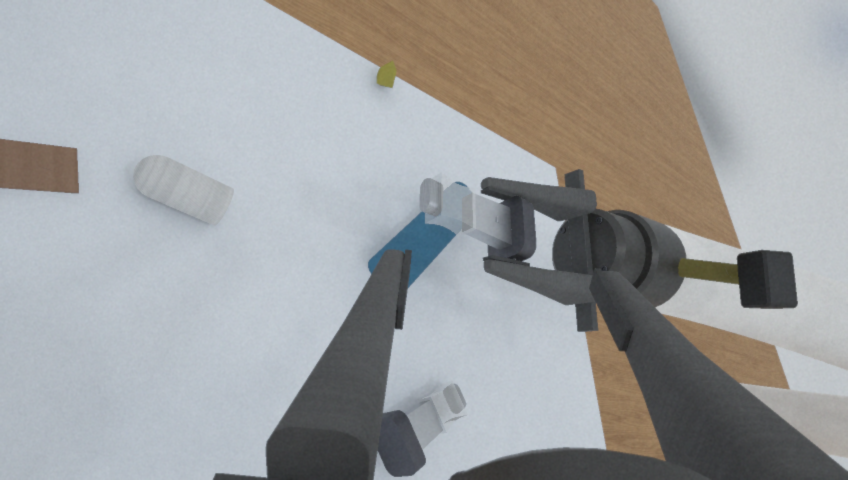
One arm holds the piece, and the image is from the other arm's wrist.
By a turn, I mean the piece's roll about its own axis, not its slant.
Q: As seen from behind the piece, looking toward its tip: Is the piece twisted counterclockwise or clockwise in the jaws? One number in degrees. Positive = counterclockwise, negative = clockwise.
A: -6
